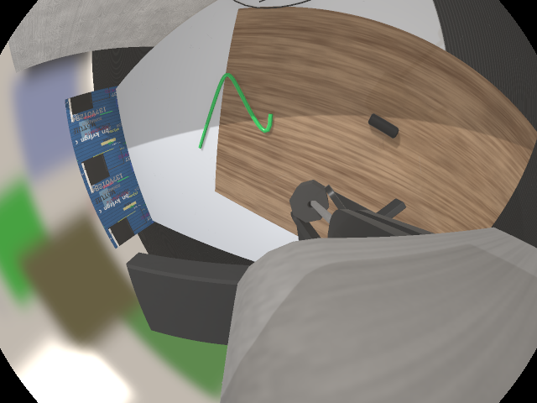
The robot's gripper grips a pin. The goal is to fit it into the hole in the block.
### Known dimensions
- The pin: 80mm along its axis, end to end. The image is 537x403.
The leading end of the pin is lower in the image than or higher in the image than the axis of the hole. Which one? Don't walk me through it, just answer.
higher
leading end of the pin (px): (311, 201)
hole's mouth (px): (311, 204)
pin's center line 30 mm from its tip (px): (323, 212)
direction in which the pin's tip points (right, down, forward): [-0.04, -0.23, 0.97]
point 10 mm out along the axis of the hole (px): (310, 208)
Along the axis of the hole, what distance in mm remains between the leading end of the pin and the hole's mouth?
Can't tell exactly when looking along the axis: probably 0 to 7 mm. A side view would help.
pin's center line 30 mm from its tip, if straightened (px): (308, 211)
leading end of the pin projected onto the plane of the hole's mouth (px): (311, 200)
